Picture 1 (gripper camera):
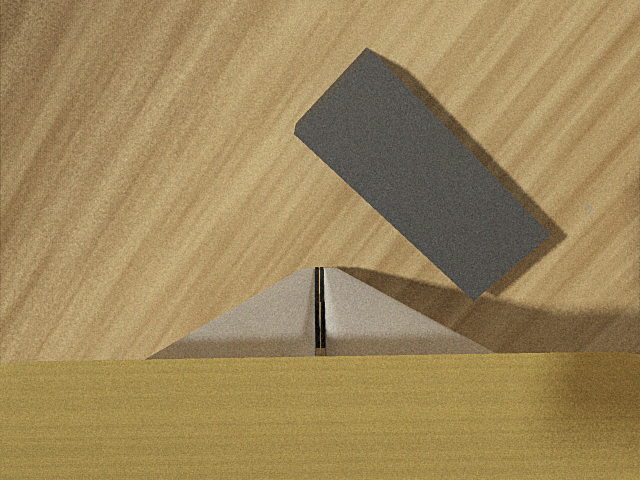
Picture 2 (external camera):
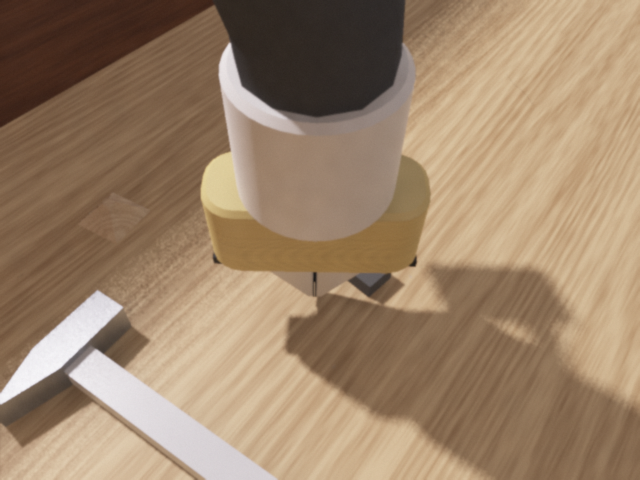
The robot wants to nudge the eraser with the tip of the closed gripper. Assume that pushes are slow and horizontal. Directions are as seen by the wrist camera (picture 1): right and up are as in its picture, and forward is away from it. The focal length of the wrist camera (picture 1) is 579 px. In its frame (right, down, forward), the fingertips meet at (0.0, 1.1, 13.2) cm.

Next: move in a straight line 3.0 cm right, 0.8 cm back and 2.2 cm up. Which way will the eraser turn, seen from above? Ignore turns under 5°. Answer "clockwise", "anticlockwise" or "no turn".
anticlockwise
